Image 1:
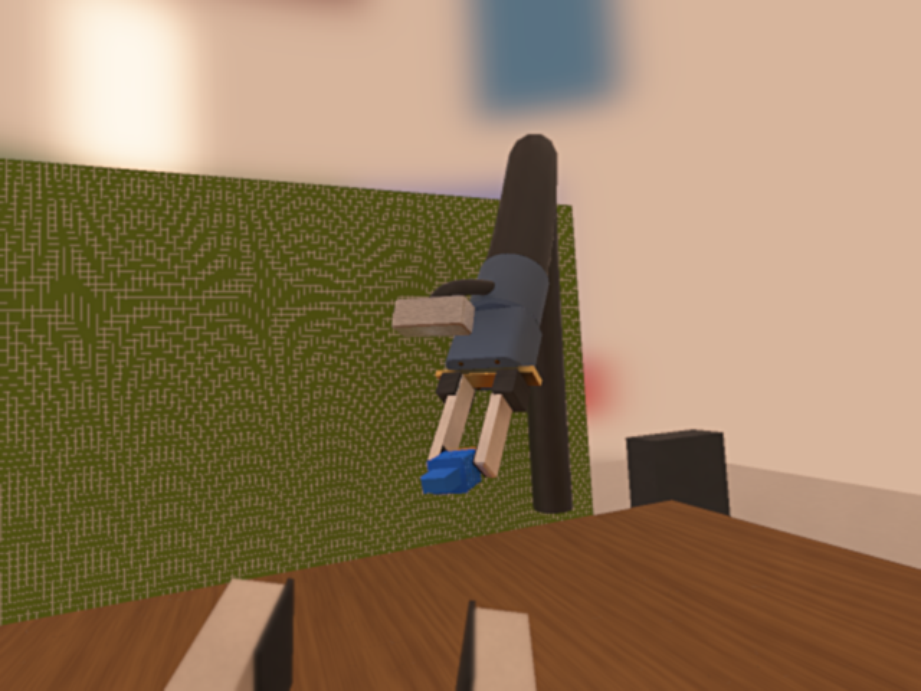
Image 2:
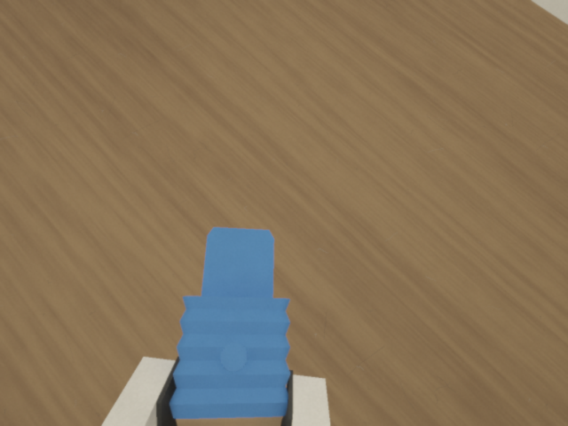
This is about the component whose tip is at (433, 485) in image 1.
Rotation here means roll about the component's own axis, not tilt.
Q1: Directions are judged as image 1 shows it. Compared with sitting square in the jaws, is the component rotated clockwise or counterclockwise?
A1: Counterclockwise
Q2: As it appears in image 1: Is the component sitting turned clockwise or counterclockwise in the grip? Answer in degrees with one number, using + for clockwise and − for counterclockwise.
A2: -5
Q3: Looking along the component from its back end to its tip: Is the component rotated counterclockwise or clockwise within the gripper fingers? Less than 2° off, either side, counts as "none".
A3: Clockwise
